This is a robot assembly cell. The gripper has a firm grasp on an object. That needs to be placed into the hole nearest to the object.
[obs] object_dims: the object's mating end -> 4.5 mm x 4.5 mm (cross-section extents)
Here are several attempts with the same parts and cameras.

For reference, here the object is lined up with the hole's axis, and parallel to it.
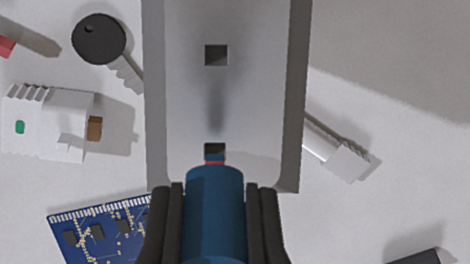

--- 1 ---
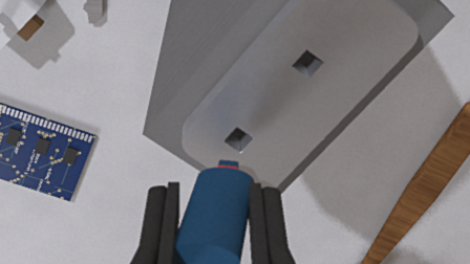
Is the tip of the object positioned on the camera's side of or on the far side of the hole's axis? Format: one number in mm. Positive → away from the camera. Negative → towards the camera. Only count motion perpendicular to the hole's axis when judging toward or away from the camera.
4
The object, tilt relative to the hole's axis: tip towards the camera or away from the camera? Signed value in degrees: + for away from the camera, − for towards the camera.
7
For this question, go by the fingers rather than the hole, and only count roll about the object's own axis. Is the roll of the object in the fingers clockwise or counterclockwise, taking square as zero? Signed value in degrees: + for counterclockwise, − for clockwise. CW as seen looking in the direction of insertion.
0
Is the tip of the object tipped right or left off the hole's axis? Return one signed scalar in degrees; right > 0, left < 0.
8
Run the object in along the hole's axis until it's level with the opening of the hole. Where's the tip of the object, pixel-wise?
(229, 154)
